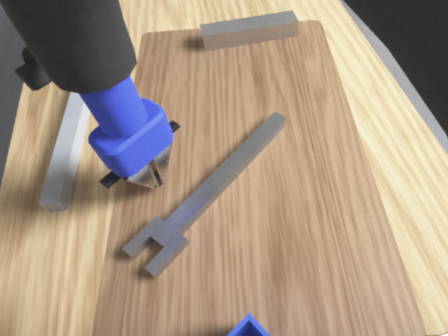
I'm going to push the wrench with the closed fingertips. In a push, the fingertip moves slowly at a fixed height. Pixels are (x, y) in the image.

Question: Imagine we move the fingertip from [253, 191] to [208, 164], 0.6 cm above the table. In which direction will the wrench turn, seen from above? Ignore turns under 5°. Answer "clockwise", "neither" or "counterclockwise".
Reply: counterclockwise
